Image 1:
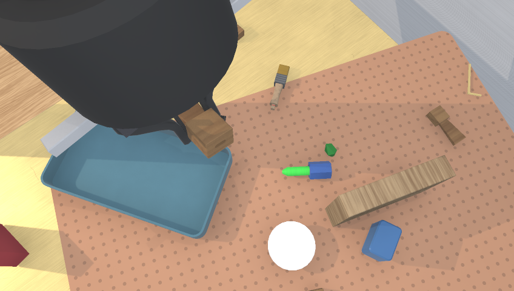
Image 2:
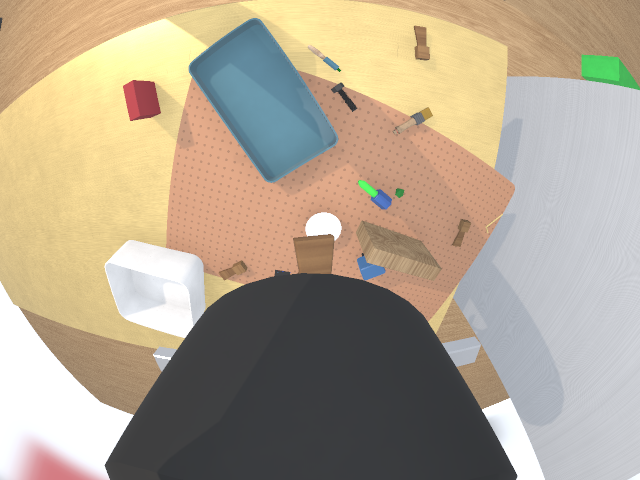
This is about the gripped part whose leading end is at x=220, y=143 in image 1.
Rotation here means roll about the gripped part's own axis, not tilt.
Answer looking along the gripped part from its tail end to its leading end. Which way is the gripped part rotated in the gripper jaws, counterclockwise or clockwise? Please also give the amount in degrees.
14.4° counterclockwise

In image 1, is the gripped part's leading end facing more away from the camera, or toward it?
toward
